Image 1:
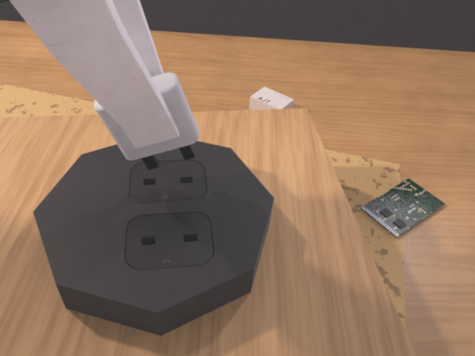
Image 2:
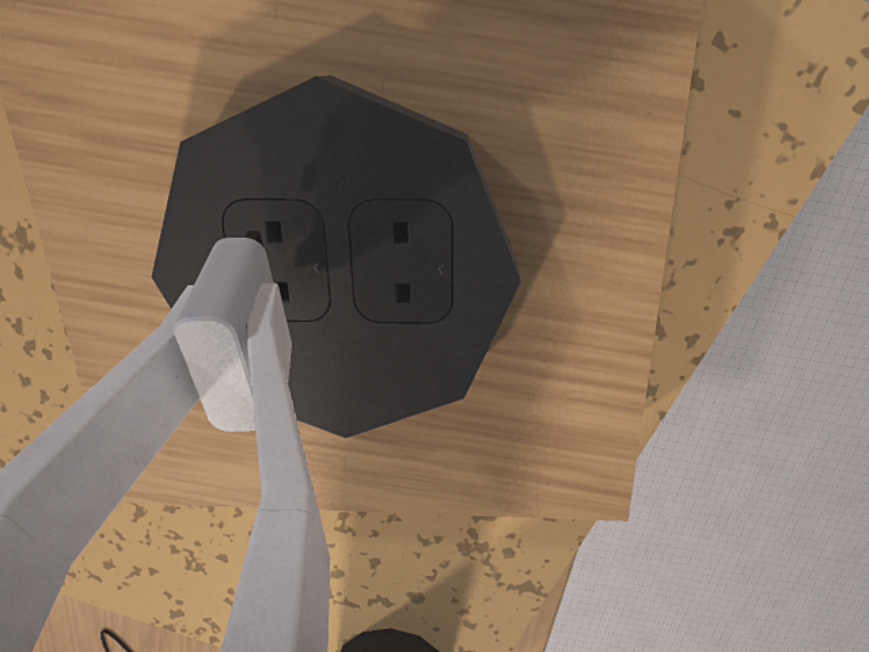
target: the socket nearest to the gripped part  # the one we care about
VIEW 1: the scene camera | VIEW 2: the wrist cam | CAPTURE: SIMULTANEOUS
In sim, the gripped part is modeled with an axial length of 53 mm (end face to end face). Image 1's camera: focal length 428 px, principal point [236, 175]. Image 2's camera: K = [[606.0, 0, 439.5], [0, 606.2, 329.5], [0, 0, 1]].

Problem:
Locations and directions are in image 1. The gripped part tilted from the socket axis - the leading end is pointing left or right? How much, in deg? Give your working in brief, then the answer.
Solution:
Leading end at [171, 161]
10 mm back along its center line: [165, 150]
If it were straight, that would be at [171, 148]
The difference has a component of 5.3 px left
At about 1.8 px/mm, that's 5.3 / 1.8 = 2.9 mm
Its rear end leans asin(2.9 / 10) = 17° that way, so its leading end points right
Answer: Right, 17°

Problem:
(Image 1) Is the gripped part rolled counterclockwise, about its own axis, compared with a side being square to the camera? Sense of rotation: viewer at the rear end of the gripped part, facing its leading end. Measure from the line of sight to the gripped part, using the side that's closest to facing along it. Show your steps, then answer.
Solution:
Across its leading end, its midline runs from [148, 168] to [195, 155]
Square to the camera, that would run from [149, 173] to [193, 150]
So it's rolled about 17° clockwise
Answer: No

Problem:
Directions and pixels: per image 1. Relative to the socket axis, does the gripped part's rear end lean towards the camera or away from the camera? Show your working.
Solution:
Leading end at [171, 161]
10 mm back along its center line: [165, 150]
If it were straight, that would be at [171, 148]
The difference has a component of 0.7 px towards the camera
At about 1.13 px/mm, that's 0.7 / 1.13 = 0.6 mm
Its rear end leans asin(0.6 / 10) = 3° that way, so its leading end points away from the camera
Answer: Towards

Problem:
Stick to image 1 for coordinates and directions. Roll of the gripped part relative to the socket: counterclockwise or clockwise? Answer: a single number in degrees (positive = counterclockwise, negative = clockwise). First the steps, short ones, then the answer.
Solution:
Across its leading end, its midline runs from [148, 168] to [195, 155]
Matched to the socket, that would run from [148, 168] to [195, 155]
So it's rolled about 0°
Answer: 0

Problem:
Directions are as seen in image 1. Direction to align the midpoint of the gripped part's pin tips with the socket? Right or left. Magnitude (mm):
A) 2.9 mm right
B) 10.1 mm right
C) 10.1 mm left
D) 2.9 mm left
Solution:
D
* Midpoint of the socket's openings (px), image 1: [168, 180]
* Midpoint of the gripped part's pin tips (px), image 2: [262, 267]
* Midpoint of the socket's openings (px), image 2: [277, 262]
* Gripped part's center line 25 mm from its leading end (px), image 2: [245, 314]
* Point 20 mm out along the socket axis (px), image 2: [258, 280]
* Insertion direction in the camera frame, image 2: [0.07, -0.40, 0.92]
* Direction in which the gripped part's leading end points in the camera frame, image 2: [-0.01, -0.65, 0.76]
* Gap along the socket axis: 14.6 mm
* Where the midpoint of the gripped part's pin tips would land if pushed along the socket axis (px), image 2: [276, 254]
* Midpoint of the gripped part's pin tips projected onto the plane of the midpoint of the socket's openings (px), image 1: [173, 180]
